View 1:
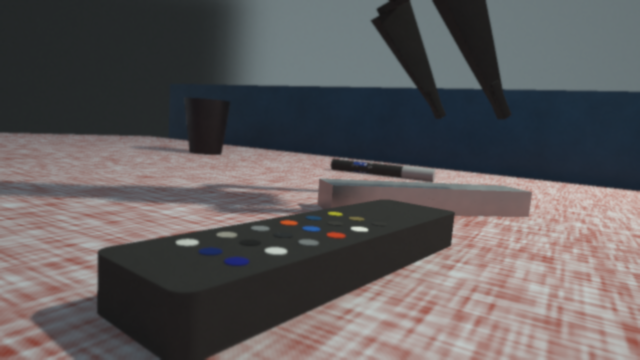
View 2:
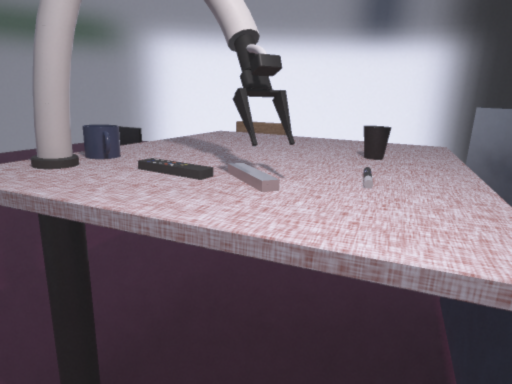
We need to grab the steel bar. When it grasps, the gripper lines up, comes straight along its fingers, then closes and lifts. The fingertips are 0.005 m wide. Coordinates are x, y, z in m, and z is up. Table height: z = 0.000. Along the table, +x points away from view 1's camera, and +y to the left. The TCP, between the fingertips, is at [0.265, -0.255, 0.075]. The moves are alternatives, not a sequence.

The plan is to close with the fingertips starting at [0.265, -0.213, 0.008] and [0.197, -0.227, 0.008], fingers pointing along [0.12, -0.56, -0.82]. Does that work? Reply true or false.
true

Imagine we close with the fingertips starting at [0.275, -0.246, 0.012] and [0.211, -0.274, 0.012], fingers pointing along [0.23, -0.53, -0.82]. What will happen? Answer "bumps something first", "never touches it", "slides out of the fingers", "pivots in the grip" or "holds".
pivots in the grip

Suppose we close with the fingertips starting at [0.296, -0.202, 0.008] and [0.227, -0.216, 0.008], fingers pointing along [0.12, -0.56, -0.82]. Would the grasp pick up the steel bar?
No.
